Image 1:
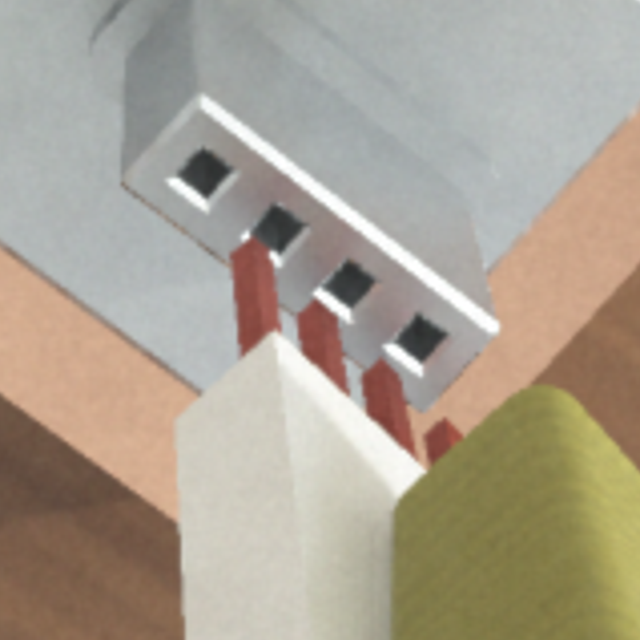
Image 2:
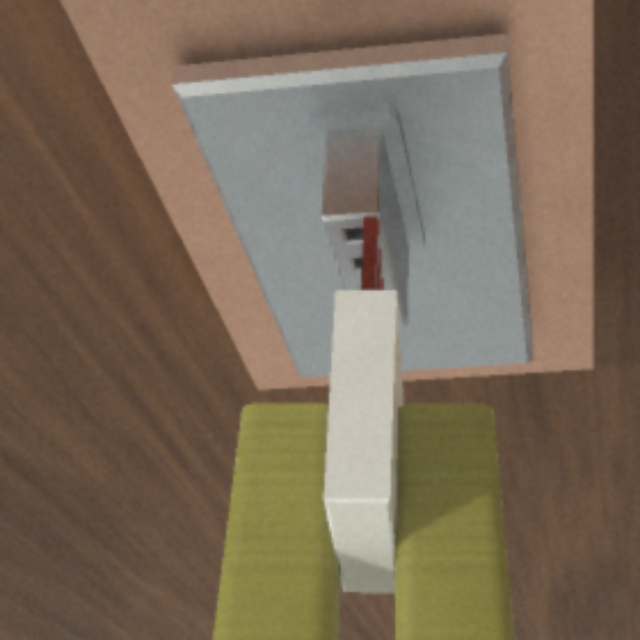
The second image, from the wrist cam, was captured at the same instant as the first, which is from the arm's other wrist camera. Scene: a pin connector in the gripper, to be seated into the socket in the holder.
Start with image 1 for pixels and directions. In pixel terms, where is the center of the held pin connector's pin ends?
(348, 345)
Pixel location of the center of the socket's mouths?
(313, 261)
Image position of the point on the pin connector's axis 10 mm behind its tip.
(373, 490)
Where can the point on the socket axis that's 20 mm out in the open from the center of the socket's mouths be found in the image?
(348, 553)
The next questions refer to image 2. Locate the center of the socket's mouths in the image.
(367, 278)
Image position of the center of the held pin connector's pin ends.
(375, 267)
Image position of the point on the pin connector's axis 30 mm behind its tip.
(366, 504)
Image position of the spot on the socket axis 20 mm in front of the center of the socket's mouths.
(362, 430)
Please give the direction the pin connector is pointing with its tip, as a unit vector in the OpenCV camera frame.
[0.01, -0.91, 0.41]
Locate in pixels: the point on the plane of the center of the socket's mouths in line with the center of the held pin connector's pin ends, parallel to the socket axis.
(376, 256)
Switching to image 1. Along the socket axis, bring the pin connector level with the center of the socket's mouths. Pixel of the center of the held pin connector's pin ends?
(345, 327)
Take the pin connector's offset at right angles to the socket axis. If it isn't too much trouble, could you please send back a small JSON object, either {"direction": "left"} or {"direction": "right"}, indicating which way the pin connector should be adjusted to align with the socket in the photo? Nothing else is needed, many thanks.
{"direction": "left"}
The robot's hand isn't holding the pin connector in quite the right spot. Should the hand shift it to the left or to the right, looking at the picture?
It should shift it to the left.
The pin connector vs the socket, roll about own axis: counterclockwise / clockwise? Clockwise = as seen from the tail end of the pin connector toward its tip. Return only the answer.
clockwise
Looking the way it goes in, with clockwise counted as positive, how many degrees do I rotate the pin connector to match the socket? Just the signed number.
-7
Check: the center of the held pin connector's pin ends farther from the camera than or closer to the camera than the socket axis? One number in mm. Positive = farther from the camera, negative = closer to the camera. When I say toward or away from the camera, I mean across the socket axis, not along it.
4
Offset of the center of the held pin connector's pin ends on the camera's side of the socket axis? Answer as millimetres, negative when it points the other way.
-4
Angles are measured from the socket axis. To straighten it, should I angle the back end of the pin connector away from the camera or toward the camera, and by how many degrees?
Toward the camera, 2 degrees
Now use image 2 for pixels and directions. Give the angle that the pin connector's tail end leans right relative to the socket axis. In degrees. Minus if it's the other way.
0
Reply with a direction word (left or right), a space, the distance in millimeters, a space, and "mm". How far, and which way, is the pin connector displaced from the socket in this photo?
right 1 mm
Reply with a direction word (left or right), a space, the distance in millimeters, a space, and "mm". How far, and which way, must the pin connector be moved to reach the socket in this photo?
left 1 mm
